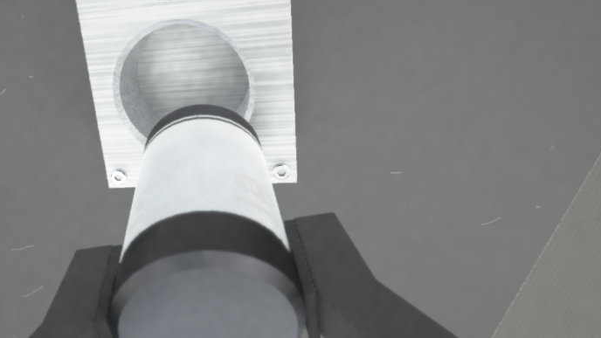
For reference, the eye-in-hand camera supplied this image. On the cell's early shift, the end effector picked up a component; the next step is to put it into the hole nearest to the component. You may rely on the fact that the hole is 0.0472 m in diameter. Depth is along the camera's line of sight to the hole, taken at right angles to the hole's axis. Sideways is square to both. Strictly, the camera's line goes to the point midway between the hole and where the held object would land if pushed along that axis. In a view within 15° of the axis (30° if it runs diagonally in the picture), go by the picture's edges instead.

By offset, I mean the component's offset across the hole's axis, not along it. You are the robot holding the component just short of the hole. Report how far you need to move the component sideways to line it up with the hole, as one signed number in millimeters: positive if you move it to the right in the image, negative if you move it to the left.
-14.3 mm
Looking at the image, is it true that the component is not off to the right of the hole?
No
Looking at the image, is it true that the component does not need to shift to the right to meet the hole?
Yes
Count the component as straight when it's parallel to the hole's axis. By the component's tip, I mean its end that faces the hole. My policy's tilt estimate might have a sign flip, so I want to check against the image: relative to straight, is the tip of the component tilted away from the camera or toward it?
The tip is tilted toward the camera.
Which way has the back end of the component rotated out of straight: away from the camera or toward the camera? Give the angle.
Away from the camera, 5°
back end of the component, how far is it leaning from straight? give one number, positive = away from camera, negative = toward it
+5°
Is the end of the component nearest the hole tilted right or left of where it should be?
left
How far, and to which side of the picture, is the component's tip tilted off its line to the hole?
10° to the left
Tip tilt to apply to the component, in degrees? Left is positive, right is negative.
-10°
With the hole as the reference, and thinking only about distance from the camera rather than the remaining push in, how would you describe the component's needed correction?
Closer to the camera
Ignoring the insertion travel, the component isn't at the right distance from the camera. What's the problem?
It's too far from the camera.
